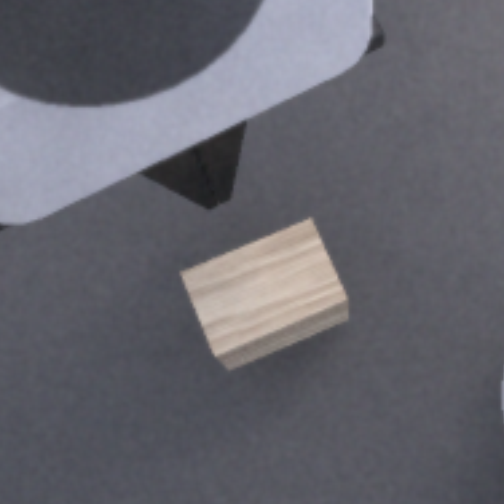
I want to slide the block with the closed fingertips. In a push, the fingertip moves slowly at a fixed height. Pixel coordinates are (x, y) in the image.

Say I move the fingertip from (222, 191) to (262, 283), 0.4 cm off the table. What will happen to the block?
It slides along with almost no turn.
